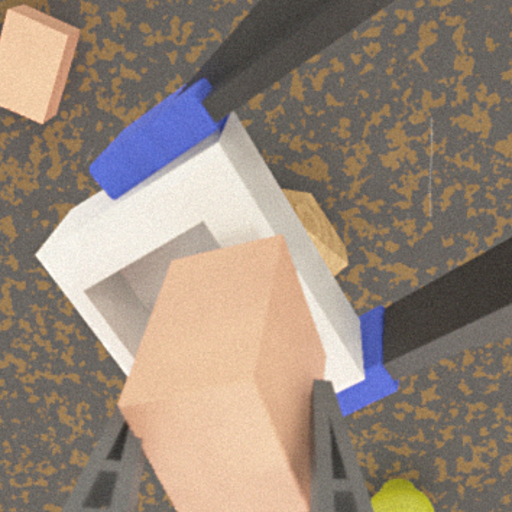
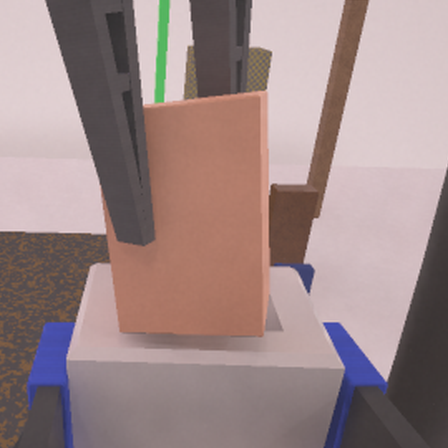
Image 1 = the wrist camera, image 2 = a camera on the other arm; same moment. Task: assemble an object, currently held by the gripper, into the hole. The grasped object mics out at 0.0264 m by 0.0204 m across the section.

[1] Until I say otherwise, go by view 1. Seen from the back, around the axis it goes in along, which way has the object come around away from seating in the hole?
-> Clockwise
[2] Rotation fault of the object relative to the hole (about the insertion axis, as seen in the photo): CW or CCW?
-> CW
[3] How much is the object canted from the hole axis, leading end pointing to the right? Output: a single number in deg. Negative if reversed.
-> 1
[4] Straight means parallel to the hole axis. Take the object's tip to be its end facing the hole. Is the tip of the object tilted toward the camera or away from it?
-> toward
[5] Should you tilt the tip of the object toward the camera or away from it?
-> away
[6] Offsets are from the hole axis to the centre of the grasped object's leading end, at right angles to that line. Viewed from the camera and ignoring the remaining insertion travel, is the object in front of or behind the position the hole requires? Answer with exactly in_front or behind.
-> in_front
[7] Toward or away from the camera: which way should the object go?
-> Away from the camera
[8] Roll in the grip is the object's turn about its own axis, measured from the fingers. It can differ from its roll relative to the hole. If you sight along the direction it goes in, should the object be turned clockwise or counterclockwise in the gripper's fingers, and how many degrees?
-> Clockwise, 24 degrees
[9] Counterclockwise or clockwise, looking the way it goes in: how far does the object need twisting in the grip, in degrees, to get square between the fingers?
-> clockwise, 24 degrees
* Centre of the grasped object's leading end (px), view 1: [251, 308]
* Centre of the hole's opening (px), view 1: [191, 328]
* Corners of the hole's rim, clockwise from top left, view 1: [82, 290], [203, 220], [297, 364], [181, 423]
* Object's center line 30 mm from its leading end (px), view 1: [226, 418]
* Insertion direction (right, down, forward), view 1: [0.08, -0.50, 0.86]
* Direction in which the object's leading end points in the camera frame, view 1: [0.13, -0.64, 0.75]
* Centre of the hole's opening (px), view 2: [197, 296]
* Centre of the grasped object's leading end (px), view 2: [198, 312]
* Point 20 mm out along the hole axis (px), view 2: [203, 211]
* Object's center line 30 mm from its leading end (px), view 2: [187, 158]
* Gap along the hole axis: 3.7 mm
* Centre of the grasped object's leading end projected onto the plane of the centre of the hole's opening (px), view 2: [196, 328]
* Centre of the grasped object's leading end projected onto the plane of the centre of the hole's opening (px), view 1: [253, 300]
